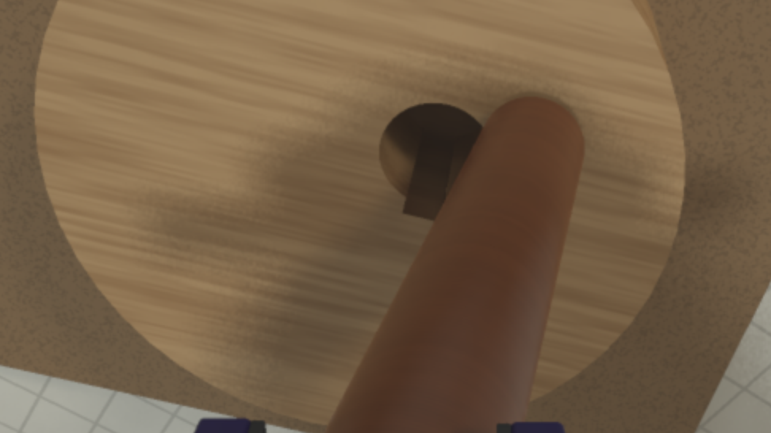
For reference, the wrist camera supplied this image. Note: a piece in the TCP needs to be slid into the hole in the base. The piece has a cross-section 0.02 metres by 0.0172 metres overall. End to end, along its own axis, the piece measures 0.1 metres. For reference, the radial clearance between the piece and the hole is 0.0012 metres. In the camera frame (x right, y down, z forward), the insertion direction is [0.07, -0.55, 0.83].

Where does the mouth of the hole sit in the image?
x=435, y=156
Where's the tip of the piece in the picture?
x=532, y=147
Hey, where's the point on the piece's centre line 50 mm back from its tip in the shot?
x=479, y=292
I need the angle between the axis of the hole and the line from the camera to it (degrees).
27°
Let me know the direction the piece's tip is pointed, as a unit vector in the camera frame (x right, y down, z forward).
[0.18, -0.46, 0.87]
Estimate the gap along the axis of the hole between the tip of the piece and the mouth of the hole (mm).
4.6 mm
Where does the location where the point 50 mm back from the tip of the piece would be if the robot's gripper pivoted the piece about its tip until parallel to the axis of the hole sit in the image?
x=526, y=330
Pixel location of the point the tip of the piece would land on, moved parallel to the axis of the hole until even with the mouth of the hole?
x=532, y=135
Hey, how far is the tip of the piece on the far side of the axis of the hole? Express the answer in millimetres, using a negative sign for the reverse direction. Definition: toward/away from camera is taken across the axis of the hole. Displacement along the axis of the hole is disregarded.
-6.0
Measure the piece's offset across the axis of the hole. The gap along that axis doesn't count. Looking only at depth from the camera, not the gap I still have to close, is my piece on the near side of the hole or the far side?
It's on the near side.
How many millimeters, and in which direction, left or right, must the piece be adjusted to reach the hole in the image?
15.7 mm, left
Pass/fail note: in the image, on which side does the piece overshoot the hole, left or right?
Right
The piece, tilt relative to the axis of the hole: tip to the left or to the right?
right
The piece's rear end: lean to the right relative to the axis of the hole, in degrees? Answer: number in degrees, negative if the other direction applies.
-7
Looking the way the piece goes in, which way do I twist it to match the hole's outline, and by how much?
Clockwise, 13°
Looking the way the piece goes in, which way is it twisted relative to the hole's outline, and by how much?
Counterclockwise, 13°
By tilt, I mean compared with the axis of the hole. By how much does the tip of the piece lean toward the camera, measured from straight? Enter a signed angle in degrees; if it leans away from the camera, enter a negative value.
-5°
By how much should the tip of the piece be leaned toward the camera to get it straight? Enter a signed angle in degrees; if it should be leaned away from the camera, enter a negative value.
5°
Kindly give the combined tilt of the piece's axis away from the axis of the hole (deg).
9°
